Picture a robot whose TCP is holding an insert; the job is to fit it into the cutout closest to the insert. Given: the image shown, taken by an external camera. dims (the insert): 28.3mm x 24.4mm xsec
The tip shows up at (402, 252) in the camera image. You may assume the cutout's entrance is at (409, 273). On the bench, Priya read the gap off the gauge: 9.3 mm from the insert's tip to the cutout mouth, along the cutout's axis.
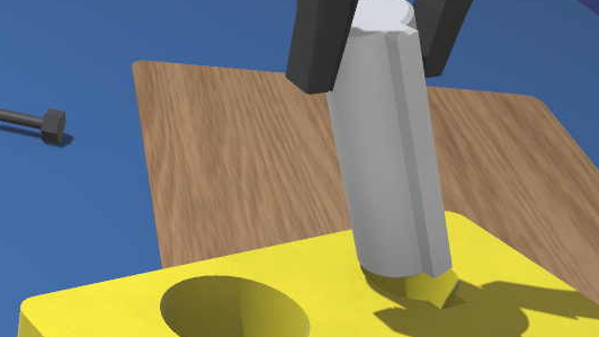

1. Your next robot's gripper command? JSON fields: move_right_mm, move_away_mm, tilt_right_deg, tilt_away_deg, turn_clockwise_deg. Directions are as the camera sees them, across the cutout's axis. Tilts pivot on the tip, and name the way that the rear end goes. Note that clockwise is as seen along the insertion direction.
{"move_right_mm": 3.2, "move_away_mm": 6.7, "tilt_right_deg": 18, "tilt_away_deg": 12, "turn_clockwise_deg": 0}
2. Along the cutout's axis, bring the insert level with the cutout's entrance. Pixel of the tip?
(395, 281)
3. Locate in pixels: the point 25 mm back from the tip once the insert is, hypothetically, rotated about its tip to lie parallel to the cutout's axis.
(422, 170)
